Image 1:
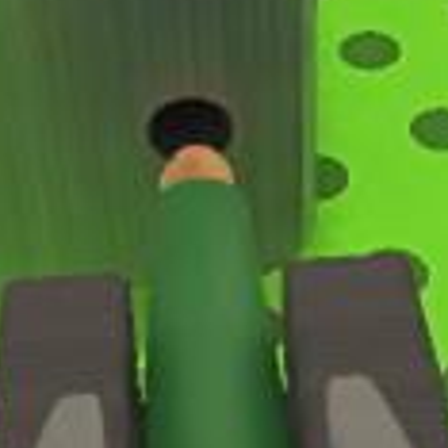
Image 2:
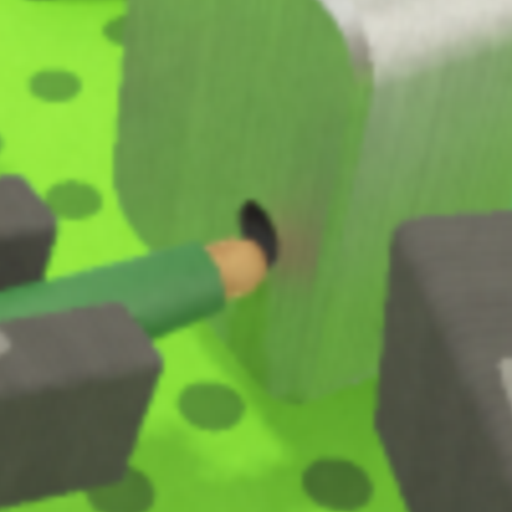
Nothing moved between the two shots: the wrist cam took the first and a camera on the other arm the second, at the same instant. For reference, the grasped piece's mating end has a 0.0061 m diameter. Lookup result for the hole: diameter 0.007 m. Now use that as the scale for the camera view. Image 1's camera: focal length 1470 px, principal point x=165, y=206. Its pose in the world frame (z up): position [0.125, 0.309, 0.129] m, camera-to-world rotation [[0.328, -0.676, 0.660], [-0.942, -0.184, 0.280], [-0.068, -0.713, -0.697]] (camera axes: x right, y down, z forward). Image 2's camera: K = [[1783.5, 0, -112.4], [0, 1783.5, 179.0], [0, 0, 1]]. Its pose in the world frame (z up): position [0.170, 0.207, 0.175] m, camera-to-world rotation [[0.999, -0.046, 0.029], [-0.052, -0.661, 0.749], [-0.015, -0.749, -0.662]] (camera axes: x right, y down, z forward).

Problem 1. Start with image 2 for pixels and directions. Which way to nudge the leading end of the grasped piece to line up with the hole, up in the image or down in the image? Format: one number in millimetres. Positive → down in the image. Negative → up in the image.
-2.6
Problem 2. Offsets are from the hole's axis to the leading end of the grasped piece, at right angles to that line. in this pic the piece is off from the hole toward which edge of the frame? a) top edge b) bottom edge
b
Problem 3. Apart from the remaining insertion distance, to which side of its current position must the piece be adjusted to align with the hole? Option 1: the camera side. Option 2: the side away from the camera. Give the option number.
1
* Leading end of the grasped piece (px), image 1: x=196, y=162
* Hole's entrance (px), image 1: x=190, y=131
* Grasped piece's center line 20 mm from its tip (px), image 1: x=208, y=332
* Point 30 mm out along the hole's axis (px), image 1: x=209, y=402
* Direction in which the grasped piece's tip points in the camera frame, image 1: [-0.03, -0.70, 0.72]
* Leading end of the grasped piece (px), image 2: x=254, y=260
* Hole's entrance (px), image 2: x=258, y=233
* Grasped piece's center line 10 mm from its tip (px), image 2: x=174, y=288
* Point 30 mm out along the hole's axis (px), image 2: x=7, y=319
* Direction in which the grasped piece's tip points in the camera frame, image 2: [0.91, -0.28, 0.30]
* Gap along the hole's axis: 0.1 mm
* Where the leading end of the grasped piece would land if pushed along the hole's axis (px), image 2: x=256, y=259
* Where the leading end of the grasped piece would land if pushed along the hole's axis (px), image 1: x=196, y=161
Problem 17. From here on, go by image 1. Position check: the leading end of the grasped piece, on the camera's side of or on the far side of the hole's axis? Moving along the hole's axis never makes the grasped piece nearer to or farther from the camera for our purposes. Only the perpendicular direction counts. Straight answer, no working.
Far side
